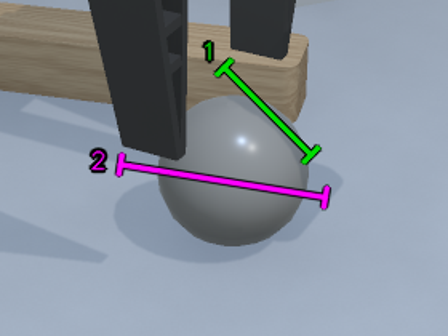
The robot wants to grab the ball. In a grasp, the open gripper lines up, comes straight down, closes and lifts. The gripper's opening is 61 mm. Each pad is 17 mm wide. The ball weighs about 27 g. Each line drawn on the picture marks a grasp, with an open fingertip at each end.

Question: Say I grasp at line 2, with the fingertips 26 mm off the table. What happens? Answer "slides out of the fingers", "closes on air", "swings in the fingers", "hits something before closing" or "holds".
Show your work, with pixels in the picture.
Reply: Open fingertips: (120, 164) and (325, 197)
Way in: clear.
The fingers overlap it by 18 mm from their tips.
Width at the pads: 42 mm
Once gripped, the pads press on it about 15° from head-on.
Weight: about 27 g
Center of mass: (232, 171), 12 mm horizontally from the middle of where it's gripped
The pads can hold that.
Answer: holds
